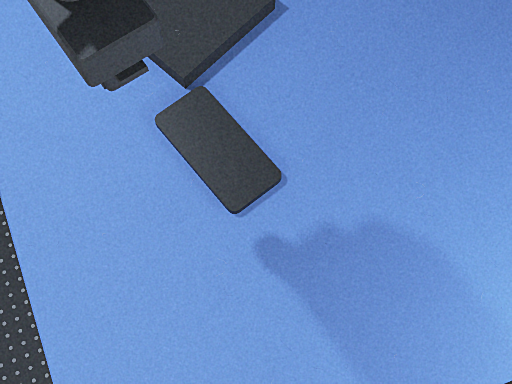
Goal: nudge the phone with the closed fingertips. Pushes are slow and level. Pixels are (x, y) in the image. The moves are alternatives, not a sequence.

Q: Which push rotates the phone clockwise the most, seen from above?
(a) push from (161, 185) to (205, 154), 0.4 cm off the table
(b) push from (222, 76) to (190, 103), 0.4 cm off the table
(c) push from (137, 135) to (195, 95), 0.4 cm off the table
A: (c)

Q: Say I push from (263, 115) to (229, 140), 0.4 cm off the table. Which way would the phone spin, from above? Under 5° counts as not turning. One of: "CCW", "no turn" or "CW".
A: no turn

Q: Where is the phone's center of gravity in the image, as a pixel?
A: (217, 148)

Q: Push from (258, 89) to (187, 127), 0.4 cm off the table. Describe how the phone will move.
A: It slides, and turns counterclockwise by about 35° (seen from above).

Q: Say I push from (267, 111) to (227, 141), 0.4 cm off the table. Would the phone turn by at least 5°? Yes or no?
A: No

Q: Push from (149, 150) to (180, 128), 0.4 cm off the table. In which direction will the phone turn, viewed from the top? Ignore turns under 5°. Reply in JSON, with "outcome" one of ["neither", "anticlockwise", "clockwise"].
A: {"outcome": "clockwise"}

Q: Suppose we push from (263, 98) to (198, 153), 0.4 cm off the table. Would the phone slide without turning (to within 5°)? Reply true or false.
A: false

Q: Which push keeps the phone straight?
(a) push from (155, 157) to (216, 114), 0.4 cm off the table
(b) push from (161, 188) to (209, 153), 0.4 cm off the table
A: (b)
